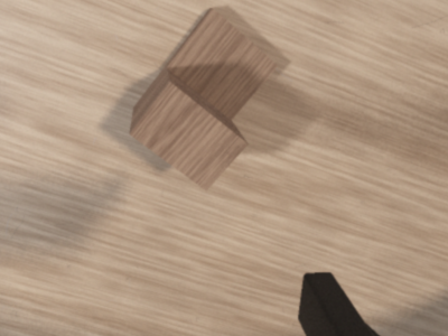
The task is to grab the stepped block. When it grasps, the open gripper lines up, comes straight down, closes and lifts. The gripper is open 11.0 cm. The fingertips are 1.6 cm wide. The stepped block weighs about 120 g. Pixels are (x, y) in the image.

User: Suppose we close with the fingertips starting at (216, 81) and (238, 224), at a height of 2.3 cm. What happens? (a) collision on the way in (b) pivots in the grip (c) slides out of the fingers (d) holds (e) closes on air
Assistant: c
